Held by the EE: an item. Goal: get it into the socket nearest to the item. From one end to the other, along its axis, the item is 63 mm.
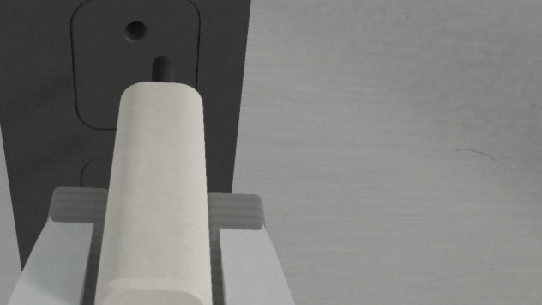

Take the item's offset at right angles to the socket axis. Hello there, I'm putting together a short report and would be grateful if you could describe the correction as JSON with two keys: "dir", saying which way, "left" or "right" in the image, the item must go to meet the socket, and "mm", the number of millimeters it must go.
{"dir": "left", "mm": 4.4}
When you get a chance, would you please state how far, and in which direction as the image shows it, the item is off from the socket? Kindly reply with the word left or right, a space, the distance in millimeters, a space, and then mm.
right 4.4 mm
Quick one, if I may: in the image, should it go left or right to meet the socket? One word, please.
left
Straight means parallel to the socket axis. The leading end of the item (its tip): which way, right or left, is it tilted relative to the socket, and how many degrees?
Right, 7.7°
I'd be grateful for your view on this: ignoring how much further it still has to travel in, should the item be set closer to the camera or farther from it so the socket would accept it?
closer
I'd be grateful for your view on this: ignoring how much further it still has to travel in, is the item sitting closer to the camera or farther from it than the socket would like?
farther
